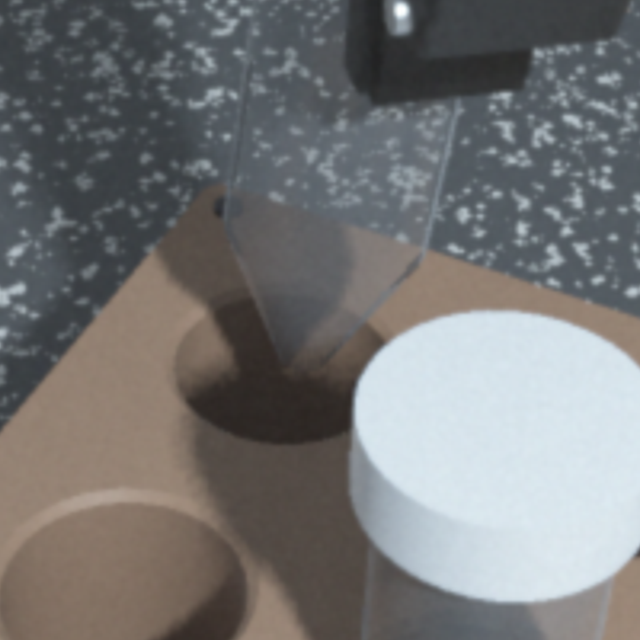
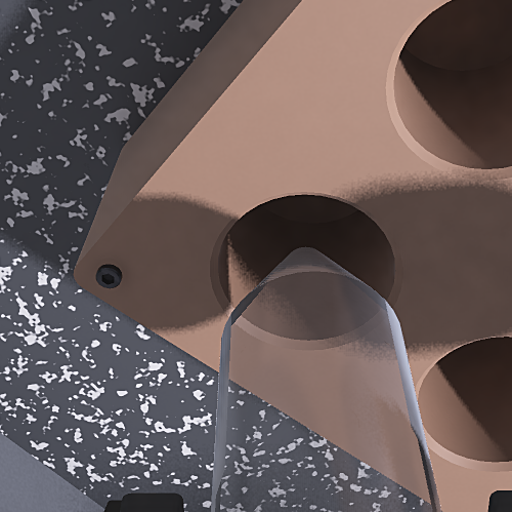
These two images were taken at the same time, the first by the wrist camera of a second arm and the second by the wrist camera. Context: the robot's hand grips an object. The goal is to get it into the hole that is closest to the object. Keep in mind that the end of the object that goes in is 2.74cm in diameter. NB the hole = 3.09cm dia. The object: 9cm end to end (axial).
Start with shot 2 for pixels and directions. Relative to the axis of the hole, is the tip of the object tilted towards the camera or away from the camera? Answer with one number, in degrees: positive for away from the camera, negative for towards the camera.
5

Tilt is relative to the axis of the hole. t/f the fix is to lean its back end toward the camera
false

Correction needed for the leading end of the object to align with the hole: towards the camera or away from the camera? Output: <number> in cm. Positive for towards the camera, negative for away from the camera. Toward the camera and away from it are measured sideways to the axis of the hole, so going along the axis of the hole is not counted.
-0.26

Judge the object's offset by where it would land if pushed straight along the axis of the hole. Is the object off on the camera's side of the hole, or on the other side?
the camera's side
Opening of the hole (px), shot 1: (284, 360)
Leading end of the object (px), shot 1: (302, 354)
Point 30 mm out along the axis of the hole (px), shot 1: (292, 191)
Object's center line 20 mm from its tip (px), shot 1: (321, 250)
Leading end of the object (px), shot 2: (305, 264)
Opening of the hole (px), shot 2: (306, 274)
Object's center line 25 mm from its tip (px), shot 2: (312, 351)
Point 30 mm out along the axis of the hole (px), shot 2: (299, 396)
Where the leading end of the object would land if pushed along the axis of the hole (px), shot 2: (305, 262)
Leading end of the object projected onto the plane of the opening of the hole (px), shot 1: (302, 357)
